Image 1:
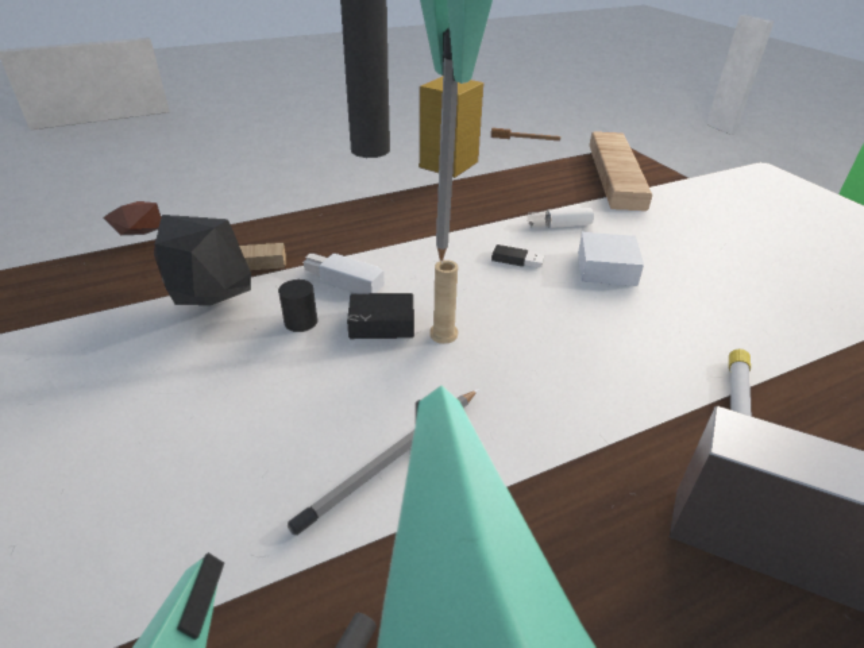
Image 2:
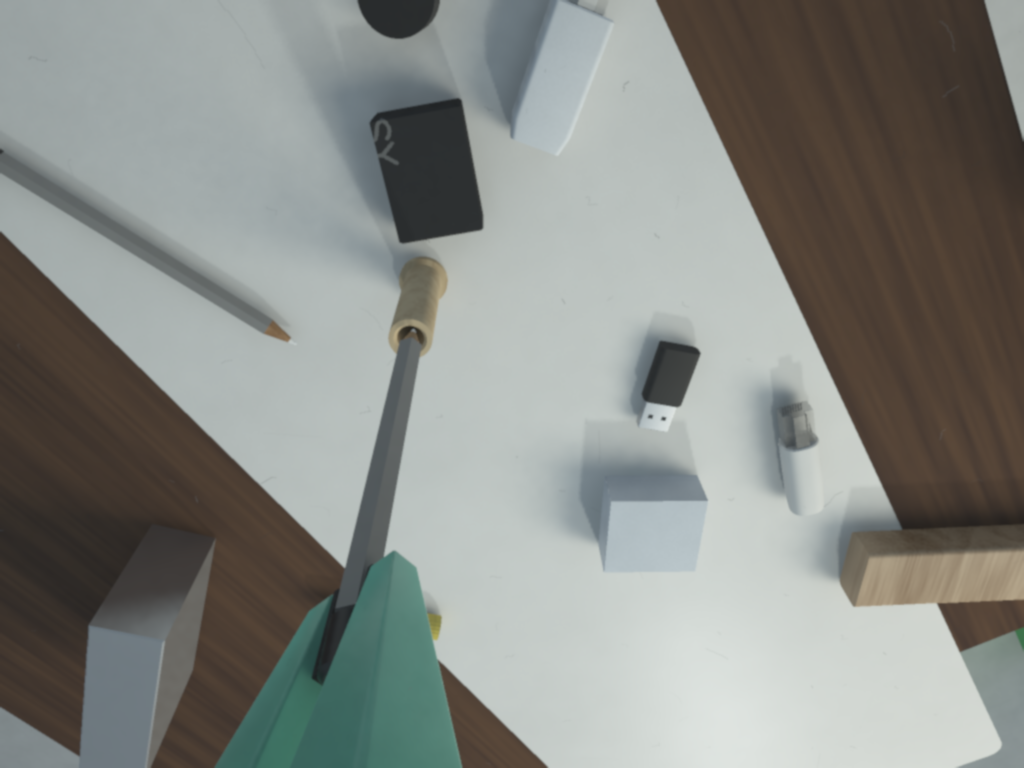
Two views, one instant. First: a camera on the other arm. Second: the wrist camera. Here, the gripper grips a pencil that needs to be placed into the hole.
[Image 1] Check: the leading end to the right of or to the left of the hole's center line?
Left
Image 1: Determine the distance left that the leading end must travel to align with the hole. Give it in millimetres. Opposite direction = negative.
-3
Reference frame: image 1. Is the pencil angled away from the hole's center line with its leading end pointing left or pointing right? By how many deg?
1.0 degrees left
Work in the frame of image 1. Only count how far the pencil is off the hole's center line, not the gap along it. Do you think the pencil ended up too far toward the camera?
No
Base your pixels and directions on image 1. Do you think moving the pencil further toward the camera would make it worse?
No
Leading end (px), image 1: (441,264)
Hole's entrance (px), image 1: (446,266)
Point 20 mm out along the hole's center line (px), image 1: (447,233)
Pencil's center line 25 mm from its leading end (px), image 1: (443,223)
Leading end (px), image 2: (413,330)
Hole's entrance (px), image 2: (410,339)
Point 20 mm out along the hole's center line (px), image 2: (403,372)
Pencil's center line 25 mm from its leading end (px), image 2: (404,372)
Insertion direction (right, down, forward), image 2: [-0.02, -0.49, 0.87]
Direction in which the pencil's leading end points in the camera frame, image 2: [-0.02, -0.50, 0.86]
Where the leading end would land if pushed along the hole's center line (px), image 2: (413,329)
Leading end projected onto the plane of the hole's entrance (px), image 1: (441,264)
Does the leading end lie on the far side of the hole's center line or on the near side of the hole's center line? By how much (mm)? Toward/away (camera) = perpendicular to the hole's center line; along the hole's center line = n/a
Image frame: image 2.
3 mm to the near side
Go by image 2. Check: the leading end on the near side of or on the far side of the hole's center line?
Near side
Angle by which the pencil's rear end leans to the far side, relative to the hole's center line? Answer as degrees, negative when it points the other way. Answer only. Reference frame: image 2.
1.0
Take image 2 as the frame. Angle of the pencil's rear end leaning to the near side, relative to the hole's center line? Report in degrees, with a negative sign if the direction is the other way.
-1.0
